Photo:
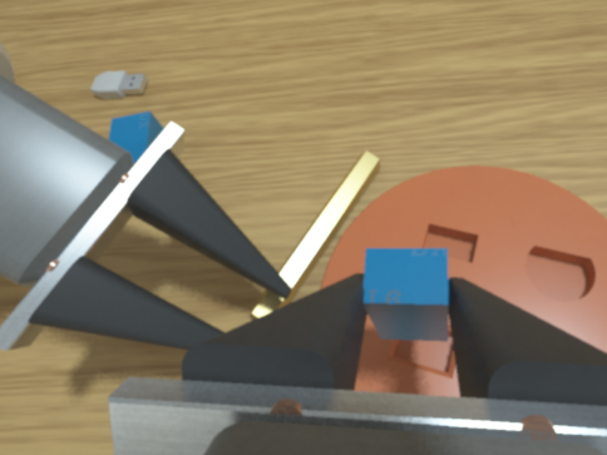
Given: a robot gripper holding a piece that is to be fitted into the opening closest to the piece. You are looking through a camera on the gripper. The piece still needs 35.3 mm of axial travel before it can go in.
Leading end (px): [414, 317]
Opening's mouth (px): [425, 343]
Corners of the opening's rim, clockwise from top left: [403, 316], [457, 331], [448, 372], [392, 355]
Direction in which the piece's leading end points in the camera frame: [0.13, 0.49, 0.86]
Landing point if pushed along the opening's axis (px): [416, 340]
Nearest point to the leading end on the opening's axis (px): [425, 321]
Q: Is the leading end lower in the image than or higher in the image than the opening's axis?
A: Higher
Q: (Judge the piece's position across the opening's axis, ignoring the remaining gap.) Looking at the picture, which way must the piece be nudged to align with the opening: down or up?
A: Down
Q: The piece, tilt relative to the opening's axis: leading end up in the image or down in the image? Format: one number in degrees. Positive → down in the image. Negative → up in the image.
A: 1
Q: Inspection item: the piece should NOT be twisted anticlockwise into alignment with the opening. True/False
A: True
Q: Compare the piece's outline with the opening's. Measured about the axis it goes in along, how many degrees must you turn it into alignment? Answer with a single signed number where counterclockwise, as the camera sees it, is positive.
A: -14 degrees
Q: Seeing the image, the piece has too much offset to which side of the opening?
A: The left
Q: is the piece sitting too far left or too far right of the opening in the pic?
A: too far left
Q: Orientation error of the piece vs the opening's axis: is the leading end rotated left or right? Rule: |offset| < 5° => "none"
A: none
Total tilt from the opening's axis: 3°
